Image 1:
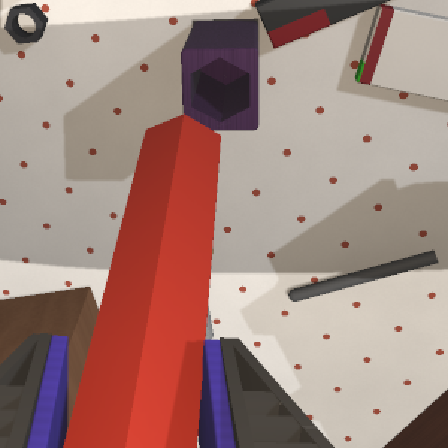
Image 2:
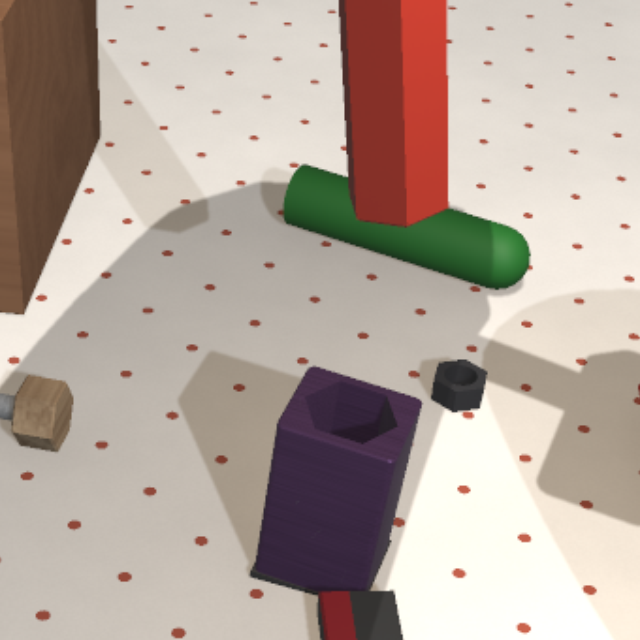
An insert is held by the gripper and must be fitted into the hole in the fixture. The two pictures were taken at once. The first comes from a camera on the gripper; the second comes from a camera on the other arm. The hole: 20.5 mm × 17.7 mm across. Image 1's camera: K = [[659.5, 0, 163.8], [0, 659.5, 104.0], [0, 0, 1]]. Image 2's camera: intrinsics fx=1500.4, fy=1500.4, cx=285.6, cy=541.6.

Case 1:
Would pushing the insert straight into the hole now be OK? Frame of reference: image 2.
Not yet. Swing the insert's tail end 12 degrees to the right and 2 degrees nearer to the camera, pivoting on its leading end. Roll it 5 degrees anticlockwise, as seen from its tail end. Shift the insert 1.0 mm to the left and 6.3 mm nearer to the camera. Then push it straight in.
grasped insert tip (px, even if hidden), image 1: [182, 148]
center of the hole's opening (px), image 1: [220, 90]
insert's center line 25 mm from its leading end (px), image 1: [171, 218]
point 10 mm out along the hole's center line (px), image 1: [218, 100]
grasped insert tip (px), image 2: [398, 204]
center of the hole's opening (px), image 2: [351, 411]
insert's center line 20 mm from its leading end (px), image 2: [395, 104]
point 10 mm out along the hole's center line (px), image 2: [358, 373]
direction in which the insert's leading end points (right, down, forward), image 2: [0.08, 0.76, 0.64]
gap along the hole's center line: 46.0 mm
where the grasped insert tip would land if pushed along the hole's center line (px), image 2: [359, 394]
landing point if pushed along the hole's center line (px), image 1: [198, 90]

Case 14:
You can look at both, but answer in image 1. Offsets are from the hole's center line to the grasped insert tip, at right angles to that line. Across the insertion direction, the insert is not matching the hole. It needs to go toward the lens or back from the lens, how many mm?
Toward the lens, 1.6 mm.
